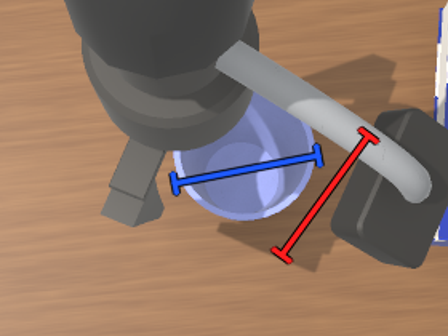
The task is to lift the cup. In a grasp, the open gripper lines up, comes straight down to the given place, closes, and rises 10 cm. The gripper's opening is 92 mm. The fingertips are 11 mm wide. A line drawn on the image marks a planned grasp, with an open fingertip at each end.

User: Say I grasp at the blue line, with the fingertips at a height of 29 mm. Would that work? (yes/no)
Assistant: yes
